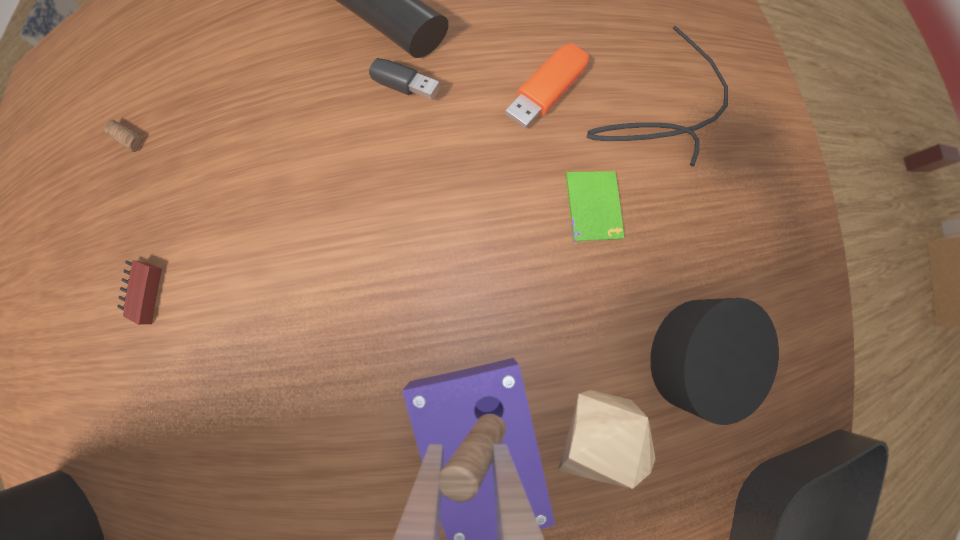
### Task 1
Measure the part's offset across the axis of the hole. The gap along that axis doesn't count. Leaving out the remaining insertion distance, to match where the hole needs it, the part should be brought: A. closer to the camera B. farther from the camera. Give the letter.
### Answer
A
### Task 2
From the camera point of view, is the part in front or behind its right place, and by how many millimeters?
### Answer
Behind, 1 mm
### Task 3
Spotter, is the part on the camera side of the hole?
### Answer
No
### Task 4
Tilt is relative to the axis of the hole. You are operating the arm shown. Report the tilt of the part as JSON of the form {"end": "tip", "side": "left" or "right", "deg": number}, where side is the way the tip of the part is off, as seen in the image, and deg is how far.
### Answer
{"end": "tip", "side": "right", "deg": 15}
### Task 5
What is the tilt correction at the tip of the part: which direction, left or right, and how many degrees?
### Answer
Left, 15°
